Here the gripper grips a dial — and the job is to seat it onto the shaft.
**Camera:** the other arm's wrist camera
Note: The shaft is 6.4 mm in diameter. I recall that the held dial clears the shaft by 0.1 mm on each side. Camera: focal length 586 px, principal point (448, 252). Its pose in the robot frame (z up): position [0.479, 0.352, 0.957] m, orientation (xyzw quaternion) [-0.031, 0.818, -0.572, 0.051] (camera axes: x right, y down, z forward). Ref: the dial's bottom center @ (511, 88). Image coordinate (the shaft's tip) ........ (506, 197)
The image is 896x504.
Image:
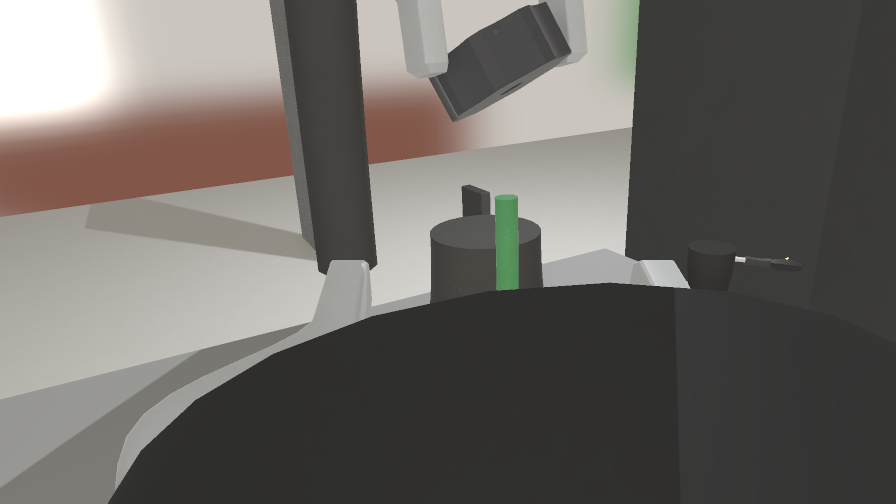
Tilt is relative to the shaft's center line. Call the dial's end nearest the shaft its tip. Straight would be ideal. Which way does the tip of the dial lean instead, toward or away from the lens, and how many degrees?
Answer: Toward the lens, 9°
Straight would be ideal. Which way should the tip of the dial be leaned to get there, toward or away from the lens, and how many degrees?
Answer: Away from the lens, 9°
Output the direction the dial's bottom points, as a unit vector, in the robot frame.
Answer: [-0.46, 0.14, -0.88]
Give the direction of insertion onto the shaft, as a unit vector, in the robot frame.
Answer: [0.00, 0.00, -1.00]
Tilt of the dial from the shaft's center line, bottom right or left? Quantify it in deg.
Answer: right, 27 degrees
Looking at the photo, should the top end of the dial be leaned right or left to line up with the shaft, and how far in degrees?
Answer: Right, 27°
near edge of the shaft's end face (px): (506, 200)
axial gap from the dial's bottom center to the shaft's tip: 28.6 mm
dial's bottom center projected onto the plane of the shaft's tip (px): (512, 195)
